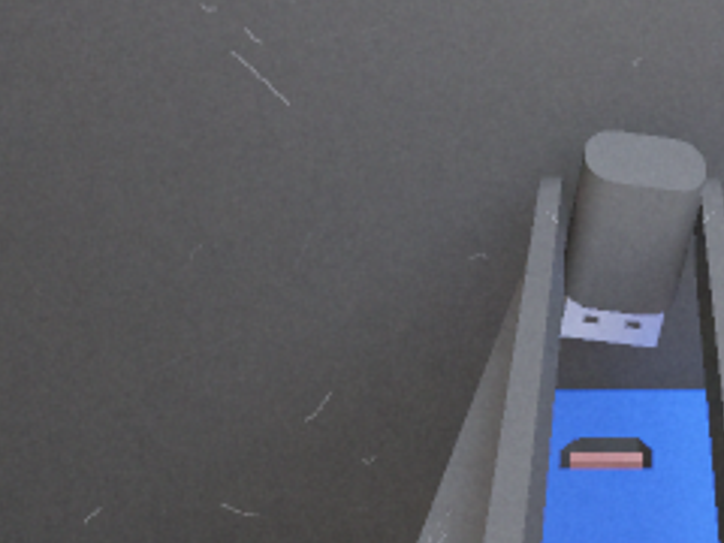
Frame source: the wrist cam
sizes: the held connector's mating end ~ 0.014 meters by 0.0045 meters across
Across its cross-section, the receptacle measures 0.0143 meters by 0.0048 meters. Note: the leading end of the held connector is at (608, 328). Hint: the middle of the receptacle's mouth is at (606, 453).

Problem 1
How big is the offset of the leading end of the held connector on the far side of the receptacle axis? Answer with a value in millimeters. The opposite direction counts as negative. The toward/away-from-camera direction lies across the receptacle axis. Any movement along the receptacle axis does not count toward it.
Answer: +2.1
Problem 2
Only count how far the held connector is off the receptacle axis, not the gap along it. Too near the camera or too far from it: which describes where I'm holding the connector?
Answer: Too far from it.
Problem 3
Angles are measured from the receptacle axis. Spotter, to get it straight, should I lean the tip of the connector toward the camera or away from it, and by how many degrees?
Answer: Toward the camera, 4.1°
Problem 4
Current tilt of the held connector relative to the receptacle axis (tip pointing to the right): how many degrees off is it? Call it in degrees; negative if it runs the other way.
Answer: -9.9
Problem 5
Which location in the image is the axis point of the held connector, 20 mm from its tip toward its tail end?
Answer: (630, 227)
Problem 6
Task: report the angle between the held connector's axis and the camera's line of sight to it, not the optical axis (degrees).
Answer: 38.5 degrees
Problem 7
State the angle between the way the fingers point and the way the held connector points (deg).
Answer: 85.6 degrees
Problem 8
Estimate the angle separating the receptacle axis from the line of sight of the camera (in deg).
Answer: 35.8 degrees
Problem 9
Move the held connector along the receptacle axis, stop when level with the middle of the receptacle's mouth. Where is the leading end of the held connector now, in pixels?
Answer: (610, 439)
